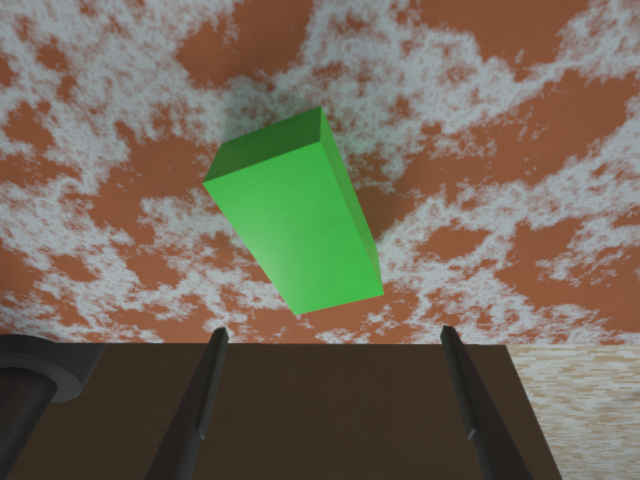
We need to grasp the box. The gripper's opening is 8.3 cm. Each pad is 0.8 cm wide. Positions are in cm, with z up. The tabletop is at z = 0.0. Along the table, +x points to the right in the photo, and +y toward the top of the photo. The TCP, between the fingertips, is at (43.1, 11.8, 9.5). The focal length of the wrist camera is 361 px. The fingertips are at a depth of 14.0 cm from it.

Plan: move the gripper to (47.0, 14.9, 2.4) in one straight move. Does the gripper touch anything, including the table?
Yes
